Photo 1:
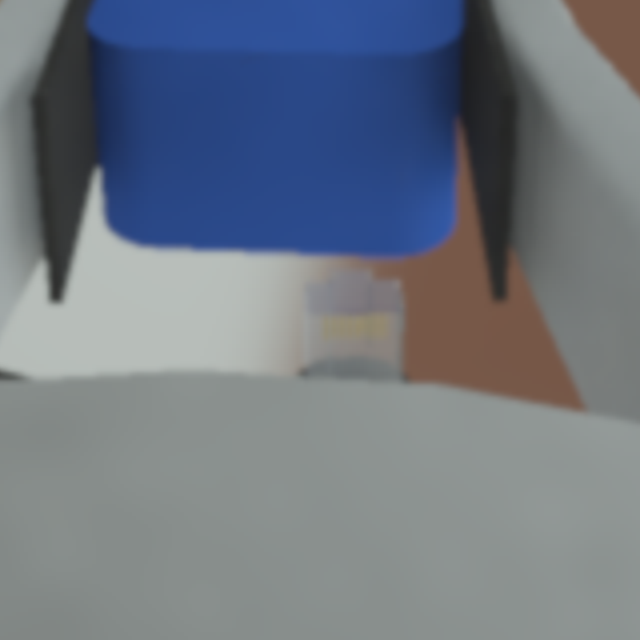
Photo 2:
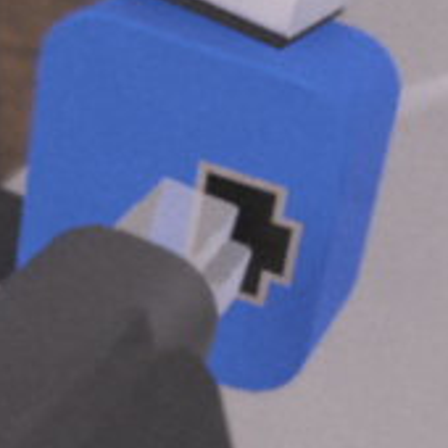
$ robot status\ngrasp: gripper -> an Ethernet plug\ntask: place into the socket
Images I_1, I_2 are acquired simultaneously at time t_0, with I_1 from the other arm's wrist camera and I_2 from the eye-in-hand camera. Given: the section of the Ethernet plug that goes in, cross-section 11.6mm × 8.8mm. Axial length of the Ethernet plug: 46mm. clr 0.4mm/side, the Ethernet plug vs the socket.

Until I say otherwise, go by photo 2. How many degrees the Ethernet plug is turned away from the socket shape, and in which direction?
6° clockwise

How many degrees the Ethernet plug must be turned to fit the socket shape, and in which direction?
6° counterclockwise

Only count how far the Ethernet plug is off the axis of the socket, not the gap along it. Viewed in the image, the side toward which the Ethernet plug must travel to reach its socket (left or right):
Left

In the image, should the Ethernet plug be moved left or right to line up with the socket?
Left

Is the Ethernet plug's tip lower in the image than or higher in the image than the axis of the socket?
Higher

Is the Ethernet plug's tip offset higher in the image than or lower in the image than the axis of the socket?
Higher

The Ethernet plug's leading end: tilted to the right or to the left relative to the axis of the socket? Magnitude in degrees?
1° left
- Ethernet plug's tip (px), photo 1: (353, 295)
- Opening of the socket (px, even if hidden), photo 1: (288, 150)
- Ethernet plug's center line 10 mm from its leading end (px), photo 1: (352, 359)
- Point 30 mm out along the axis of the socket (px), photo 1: (293, 359)
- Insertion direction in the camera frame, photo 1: [-0.02, -0.90, -0.43]
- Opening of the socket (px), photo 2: (232, 235)
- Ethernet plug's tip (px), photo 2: (186, 246)
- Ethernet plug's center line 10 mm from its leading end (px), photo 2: (147, 289)
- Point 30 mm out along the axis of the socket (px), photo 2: (122, 353)
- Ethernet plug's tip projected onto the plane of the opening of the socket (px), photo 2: (256, 176)
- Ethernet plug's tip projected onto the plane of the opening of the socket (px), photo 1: (353, 146)
